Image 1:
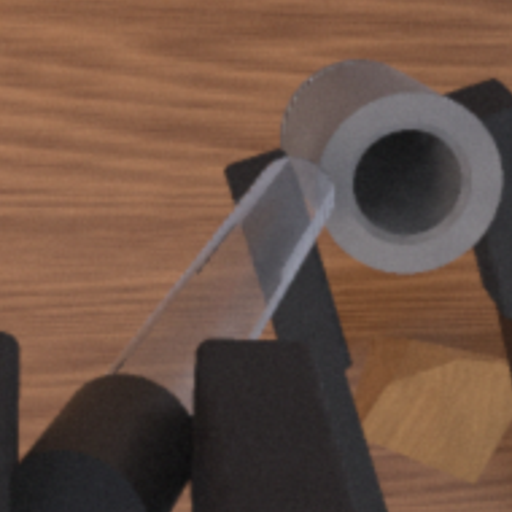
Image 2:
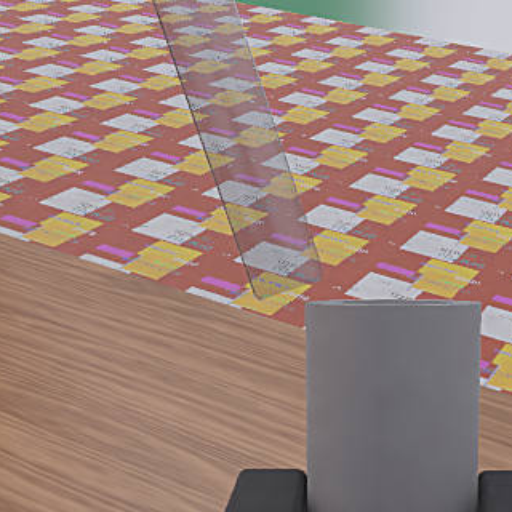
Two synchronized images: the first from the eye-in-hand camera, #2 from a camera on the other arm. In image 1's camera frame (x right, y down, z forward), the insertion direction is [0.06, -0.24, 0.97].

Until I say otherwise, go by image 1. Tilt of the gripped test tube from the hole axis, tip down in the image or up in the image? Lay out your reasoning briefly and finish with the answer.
Tip at [296, 193]
50 mm back along its center line: [200, 334]
If it were straight, that would be at [355, 286]
The difference has a component of 57.3 px down in the image
At about 9.94 px/mm, that's 57.3 / 9.94 = 5.8 mm
Its back end leans asin(5.8 / 50) = 7° that way, so its tip points up in the image
Answer: Up
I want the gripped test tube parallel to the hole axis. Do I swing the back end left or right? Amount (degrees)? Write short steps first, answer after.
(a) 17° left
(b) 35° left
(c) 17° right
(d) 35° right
Tip at [296, 193]
50 mm back along its center line: [200, 334]
If it were straight, that would be at [355, 286]
The difference has a component of 149.9 px left
At about 10.34 px/mm, that's 149.9 / 10.34 = 14.5 mm
Its back end leans asin(14.5 / 50) = 17° that way, so its tip points right
Answer: c
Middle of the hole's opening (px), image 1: [408, 184]
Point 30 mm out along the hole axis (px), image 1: [459, 231]
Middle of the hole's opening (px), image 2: [393, 302]
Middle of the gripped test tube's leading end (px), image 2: [291, 289]
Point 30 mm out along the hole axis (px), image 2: [394, 65]
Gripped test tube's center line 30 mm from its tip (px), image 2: [217, 71]
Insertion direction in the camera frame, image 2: [0.00, 0.99, 0.17]
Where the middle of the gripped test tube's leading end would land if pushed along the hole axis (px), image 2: [291, 301]
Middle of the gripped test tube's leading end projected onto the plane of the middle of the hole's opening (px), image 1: [294, 191]
